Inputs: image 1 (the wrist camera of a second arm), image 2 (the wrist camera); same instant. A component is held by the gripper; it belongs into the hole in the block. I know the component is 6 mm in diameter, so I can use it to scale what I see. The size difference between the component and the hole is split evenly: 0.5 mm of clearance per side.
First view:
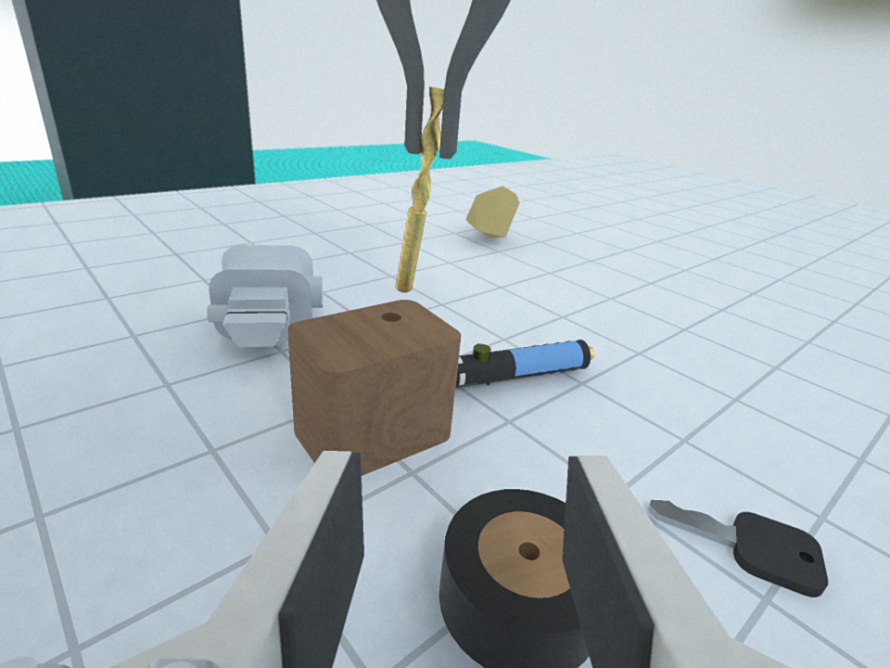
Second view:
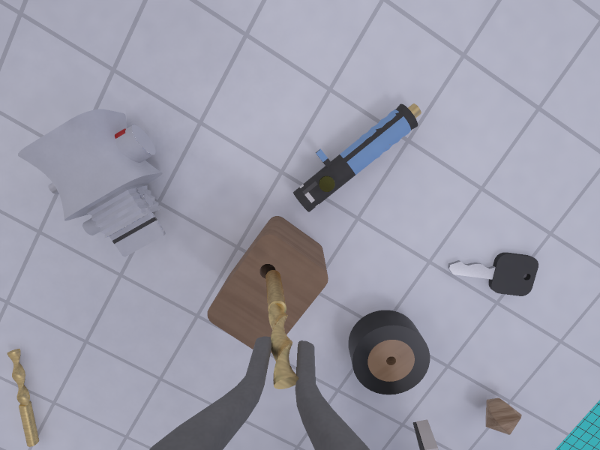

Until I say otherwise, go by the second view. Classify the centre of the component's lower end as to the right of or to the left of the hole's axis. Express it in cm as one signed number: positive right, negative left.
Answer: 0.27

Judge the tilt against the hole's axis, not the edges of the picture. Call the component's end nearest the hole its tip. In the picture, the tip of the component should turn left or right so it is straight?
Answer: right

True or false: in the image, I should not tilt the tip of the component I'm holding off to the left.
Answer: True

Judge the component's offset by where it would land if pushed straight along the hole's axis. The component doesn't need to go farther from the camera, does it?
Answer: Yes, it does.

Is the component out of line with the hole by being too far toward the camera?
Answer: Yes
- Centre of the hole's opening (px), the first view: [391, 317]
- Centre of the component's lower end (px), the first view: [403, 289]
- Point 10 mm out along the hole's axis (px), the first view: [392, 291]
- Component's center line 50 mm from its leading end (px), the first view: [430, 140]
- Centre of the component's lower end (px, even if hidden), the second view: [273, 276]
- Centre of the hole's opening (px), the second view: [267, 271]
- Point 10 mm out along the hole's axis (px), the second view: [265, 279]
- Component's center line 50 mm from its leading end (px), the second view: [282, 347]
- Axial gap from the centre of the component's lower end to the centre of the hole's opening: 1.06 cm
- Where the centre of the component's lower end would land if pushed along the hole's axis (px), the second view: [275, 267]
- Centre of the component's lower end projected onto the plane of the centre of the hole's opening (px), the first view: [401, 317]

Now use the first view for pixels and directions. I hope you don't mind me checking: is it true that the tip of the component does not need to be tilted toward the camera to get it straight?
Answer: No
